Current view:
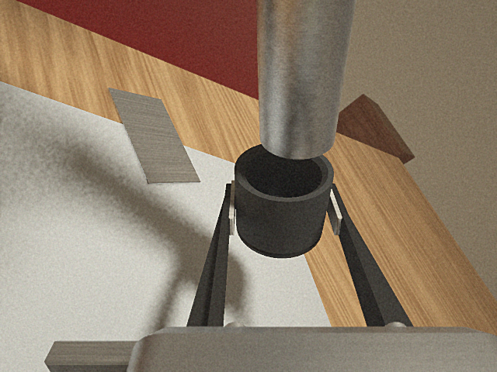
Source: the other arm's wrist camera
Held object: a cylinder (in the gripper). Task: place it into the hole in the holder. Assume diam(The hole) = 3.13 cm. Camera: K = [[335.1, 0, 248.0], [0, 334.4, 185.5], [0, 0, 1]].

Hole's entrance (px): [283, 168]
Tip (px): [296, 140]
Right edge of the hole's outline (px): [323, 171]
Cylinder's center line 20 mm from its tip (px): [299, 93]
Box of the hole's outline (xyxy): [245, 147, 322, 193]
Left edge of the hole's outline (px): [245, 164]
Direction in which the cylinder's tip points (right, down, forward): [0.04, 0.74, 0.67]
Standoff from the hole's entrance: 10.8 mm
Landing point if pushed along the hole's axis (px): [294, 163]

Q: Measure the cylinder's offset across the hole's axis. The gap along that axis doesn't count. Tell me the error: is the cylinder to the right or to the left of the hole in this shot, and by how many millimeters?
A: To the right, 4.0 millimeters

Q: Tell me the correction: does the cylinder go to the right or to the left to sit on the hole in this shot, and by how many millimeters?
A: To the left, 4.0 millimeters

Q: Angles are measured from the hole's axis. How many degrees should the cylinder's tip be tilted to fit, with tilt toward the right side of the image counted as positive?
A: -2°

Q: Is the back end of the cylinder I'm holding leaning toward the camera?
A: Yes.

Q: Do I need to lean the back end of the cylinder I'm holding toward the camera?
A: No.

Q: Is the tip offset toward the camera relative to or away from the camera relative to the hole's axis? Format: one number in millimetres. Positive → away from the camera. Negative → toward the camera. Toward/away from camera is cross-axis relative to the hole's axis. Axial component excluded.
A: 4.0

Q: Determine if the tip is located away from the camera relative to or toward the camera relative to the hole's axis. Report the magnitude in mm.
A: 4.0 mm away
